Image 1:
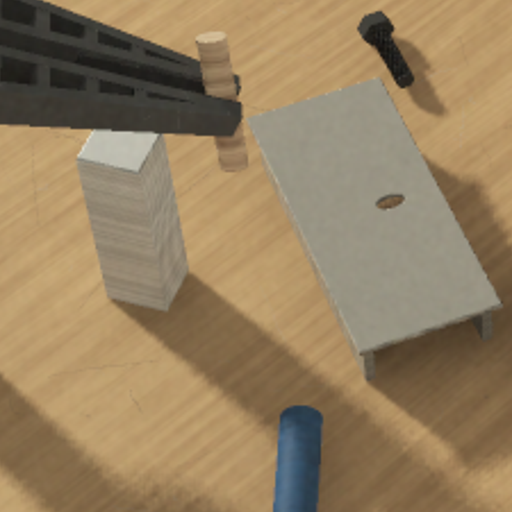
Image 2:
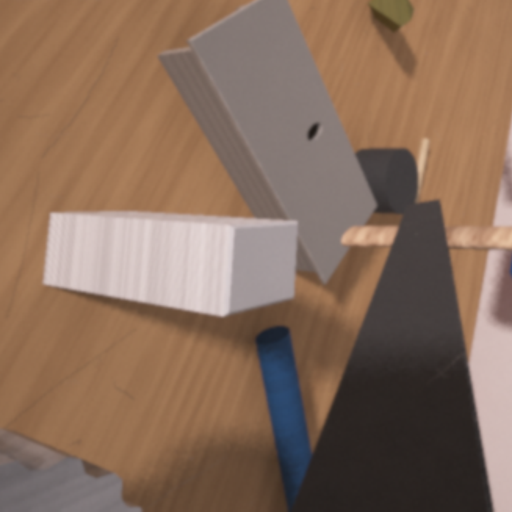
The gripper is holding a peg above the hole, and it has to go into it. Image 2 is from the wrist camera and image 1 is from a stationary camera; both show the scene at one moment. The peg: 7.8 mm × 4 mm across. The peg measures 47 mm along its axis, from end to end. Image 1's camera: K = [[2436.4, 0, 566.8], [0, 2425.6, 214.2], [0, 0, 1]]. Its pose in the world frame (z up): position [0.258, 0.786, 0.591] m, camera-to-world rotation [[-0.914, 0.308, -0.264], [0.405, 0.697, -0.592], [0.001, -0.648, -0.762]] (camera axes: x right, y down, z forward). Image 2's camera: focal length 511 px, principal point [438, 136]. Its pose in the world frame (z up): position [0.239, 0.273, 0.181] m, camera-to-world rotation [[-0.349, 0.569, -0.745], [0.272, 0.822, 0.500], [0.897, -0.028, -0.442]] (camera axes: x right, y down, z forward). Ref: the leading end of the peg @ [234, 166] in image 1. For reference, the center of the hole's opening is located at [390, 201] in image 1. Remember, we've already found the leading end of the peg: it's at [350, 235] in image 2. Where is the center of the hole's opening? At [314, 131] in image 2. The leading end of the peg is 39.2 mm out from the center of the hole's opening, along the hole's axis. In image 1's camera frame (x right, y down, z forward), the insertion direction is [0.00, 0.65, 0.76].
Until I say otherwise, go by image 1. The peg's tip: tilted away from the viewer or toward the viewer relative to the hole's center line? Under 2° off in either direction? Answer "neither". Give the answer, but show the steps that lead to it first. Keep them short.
If it were straight, the peg would be seen about 42° from end-on
It's seen about 46° from end-on
Its back end leans 46 - 42 = 4° away from the viewer, so its tip points toward the viewer
=> Toward
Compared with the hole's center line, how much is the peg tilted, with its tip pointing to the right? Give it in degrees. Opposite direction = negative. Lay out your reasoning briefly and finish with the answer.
Tip at [234, 166]
30 mm back along its center line: [219, 84]
If it were straight, that would be at [222, 89]
The difference has a component of 2.6 px to the left
At about 3.9 px/mm, that's 2.6 / 3.9 = 0.7 mm
Its back end leans asin(0.7 / 30) = 1° that way, so its tip points to the right
=> +1
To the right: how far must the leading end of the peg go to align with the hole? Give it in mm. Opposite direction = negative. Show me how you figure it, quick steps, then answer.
Tip at [234, 166], hole at [390, 201]
Gap along the axis ≈ 39.2 mm
Pushed straight in, it lands at [248, 259]
Its miss has a component of 147.5 px to the left
Scale that way ≈ 3.55 px/mm
Offset = 147.5 / 3.55 = 41.5 mm
=> +41.5
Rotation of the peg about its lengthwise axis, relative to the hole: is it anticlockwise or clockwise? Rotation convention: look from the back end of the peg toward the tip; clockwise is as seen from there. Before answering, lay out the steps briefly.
Across its tip, its midline runs from [220, 168] to [248, 164]
Matched to the hole, that would run from [220, 170] to [248, 162]
So it's rolled about 16° clockwise
=> Clockwise
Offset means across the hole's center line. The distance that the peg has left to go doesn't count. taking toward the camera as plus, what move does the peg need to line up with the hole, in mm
-15.3 mm
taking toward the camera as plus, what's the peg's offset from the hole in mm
+15.3 mm
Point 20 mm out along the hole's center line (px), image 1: [386, 154]
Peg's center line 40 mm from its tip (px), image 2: [494, 237]
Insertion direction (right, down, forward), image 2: [-0.90, 0.03, 0.44]
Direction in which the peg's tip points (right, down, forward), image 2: [-0.87, 0.08, 0.48]
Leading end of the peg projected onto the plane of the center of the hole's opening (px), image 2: [240, 228]
